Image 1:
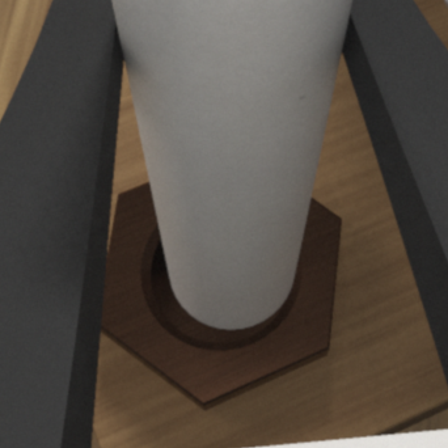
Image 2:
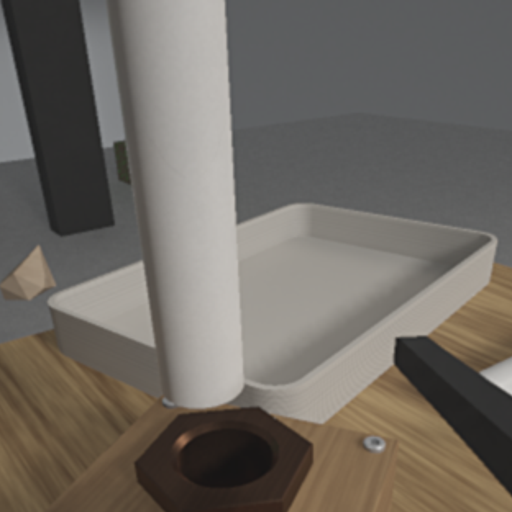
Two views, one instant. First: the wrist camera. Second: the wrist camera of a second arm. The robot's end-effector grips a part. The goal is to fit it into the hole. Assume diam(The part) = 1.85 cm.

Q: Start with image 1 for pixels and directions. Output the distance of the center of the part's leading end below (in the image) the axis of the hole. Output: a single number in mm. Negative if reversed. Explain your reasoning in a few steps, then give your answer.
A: Tip at (232, 266), hole at (221, 269)
Gap along the axis ≈ 18.2 mm
Pushed straight in, it lands at (233, 292)
Its miss has a component of 22.5 px toward the bottom of the picture
Scale that way ≈ 6.12 px/mm
Offset = 22.5 / 6.12 = 3.7 mm
Answer: 3.7
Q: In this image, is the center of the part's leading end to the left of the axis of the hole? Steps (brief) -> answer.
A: Tip at (232, 266), hole at (221, 269)
Gap along the axis ≈ 18.2 mm
Pushed straight in, it lands at (233, 292)
Its miss has a component of 13.0 px to the right
Scale that way ≈ 6.21 px/mm
Offset = 13.0 / 6.21 = 2.1 mm
Answer: No
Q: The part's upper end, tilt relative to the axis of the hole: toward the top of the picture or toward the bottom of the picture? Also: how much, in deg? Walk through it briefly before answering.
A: Tip at (232, 266)
50 mm back along its center line: (232, 155)
If it were straight, that would be at (226, 160)
The difference has a component of 5.2 px toward the top of the picture
At about 8.81 px/mm, that's 5.2 / 8.81 = 0.6 mm
Its upper end leans asin(0.6 / 50) = 1° that way, so its tip points toward the bottom of the picture
Answer: 1 degree up
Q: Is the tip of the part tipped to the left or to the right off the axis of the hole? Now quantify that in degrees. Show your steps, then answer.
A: Tip at (232, 266)
50 mm back along its center line: (232, 155)
If it were straight, that would be at (226, 160)
The difference has a component of 6.3 px to the right
At about 9.3 px/mm, that's 6.3 / 9.3 = 0.7 mm
Its upper end leans asin(0.7 / 50) = 1° that way, so its tip points to the left
Answer: 1 degree left
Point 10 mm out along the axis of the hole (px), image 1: (220, 254)
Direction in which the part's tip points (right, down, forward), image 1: [-0.09, 0.38, 0.92]
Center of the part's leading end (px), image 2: (202, 384)
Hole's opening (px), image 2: (224, 451)
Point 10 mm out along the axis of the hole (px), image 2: (222, 417)
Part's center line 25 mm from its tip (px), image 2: (192, 280)
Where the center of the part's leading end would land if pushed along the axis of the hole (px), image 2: (208, 448)
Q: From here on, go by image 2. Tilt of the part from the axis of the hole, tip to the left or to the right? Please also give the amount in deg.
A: 0 degrees
